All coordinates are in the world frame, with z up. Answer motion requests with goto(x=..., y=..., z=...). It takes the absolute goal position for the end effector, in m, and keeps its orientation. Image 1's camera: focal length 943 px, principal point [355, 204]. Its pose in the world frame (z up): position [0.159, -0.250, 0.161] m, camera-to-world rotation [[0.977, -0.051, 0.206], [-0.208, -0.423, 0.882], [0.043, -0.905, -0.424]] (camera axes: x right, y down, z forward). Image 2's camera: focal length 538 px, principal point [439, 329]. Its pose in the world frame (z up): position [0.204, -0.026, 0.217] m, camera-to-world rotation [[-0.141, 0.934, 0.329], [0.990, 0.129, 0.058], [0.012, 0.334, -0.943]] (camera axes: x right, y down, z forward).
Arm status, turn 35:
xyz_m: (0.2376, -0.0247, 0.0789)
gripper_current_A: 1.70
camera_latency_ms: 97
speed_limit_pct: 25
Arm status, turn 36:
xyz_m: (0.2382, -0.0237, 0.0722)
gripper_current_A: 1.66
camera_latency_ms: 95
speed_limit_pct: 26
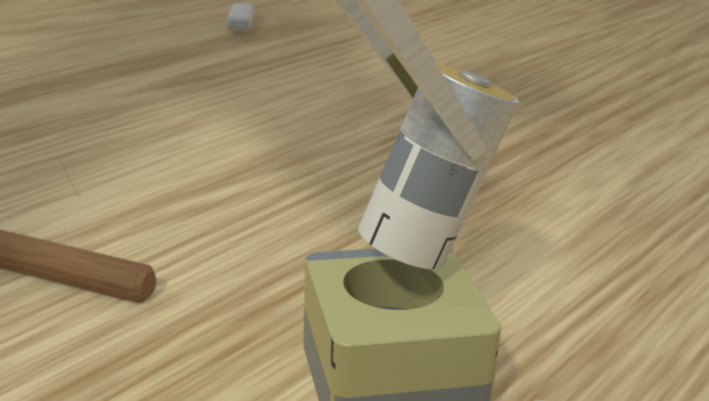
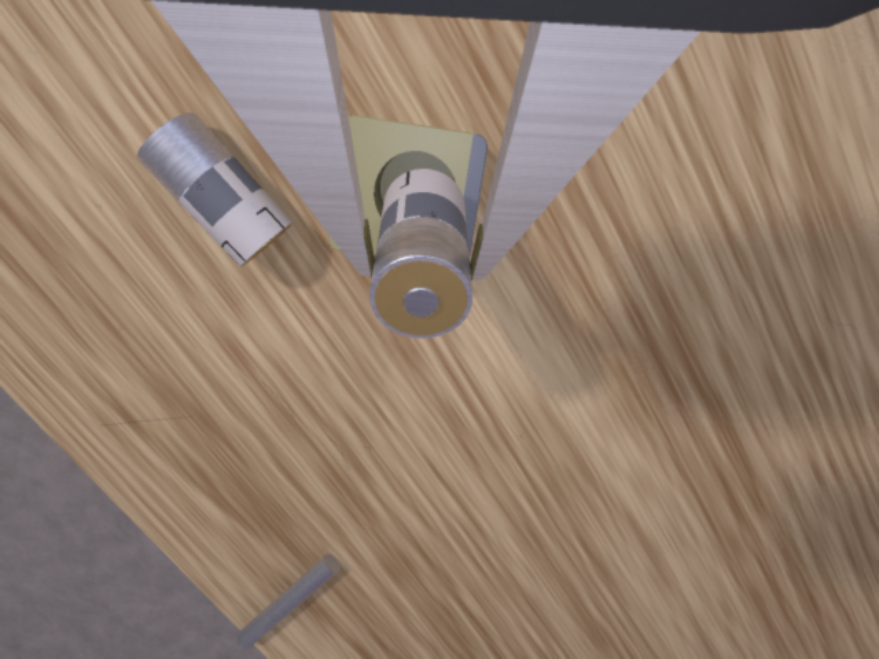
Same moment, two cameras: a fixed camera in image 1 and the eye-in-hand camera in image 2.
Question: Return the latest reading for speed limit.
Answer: 26%

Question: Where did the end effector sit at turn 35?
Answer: (0.2376, -0.0247, 0.0789)

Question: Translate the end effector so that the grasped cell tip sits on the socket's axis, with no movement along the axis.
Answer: goto(x=0.2358, y=-0.0271, z=0.0722)
